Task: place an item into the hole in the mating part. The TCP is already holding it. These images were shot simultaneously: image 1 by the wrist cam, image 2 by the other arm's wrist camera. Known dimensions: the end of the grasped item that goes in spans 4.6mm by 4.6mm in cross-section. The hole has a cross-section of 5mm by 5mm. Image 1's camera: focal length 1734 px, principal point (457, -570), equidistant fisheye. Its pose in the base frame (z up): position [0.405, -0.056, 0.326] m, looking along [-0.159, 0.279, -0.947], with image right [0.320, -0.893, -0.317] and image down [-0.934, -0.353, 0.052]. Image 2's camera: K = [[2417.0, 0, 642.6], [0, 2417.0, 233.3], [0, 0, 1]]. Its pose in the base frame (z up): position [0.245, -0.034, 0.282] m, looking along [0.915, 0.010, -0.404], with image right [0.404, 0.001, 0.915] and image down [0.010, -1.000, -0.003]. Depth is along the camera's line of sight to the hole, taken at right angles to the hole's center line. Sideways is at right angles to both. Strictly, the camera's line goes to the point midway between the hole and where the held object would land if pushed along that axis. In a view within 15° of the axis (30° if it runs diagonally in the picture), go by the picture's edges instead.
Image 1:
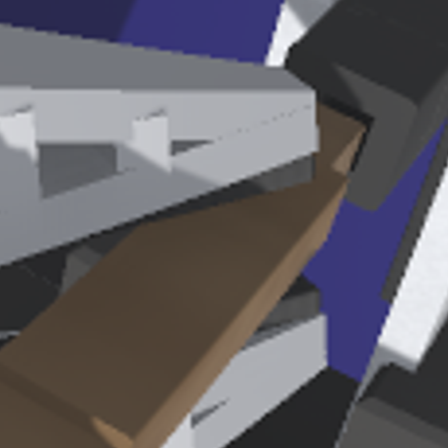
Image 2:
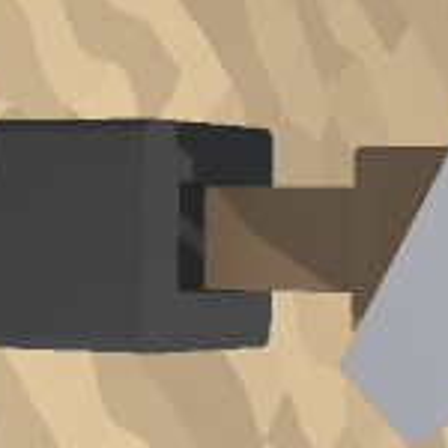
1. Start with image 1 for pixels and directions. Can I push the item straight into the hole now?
Yes. It's lined up and straight, so guide it straight in.

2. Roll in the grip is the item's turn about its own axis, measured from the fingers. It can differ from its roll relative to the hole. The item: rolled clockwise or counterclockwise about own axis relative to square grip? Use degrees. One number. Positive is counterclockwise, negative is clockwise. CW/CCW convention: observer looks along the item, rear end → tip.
-20
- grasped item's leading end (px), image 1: (328, 135)
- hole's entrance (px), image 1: (333, 129)
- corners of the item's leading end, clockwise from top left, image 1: (309, 96), (366, 124), (347, 173), (291, 145)
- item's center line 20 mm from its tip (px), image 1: (208, 267)
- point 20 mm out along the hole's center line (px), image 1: (215, 259)
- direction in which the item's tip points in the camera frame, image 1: [0.30, -0.06, 0.95]
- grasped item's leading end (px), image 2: (231, 238)
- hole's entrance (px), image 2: (210, 236)
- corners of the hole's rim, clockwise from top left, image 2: (179, 179), (242, 183), (240, 291), (177, 293)
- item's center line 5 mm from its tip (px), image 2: (327, 239)
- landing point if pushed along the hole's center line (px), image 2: (211, 238)
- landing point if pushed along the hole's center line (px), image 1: (334, 129)
